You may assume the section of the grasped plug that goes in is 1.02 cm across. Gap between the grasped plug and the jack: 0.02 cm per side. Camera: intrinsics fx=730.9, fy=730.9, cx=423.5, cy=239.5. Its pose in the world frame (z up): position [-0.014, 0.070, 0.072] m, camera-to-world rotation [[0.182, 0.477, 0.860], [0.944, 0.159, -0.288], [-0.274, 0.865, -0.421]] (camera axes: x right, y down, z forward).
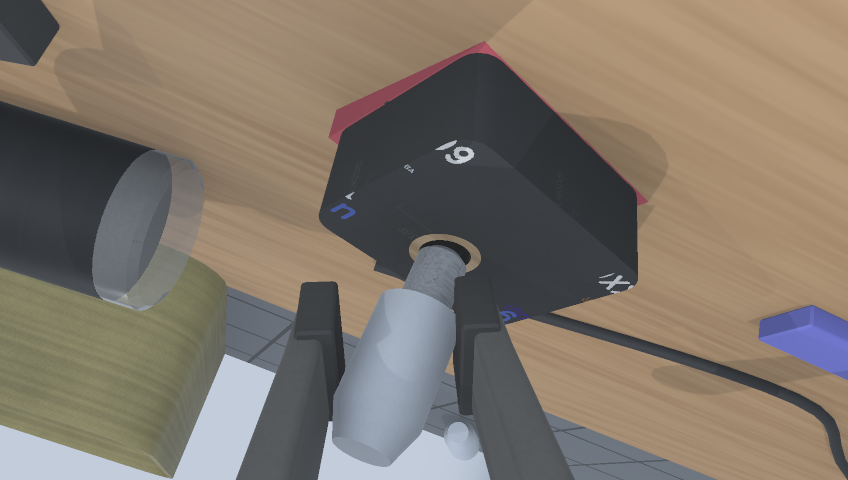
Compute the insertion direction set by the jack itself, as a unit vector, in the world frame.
[0.10, -0.15, -0.98]

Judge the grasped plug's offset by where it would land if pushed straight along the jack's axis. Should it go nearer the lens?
No

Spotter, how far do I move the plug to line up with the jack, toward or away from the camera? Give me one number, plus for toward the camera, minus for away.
-1 mm

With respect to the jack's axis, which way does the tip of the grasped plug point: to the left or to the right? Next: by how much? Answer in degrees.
right, 12°

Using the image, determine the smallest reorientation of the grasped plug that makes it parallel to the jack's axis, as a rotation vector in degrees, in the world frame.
[-12, 2, -2]

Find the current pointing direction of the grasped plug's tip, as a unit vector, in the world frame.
[0.14, 0.06, -0.99]

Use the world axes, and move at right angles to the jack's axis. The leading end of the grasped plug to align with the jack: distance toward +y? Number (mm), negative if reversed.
0
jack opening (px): (444, 254)
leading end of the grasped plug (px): (444, 256)
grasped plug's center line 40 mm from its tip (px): (366, 440)
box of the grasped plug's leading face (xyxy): [428, 245, 461, 266]
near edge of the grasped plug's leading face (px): (446, 246)
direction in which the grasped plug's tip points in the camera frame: [0.35, -0.78, 0.52]
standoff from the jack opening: 1 mm
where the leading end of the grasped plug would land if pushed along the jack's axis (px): (445, 252)
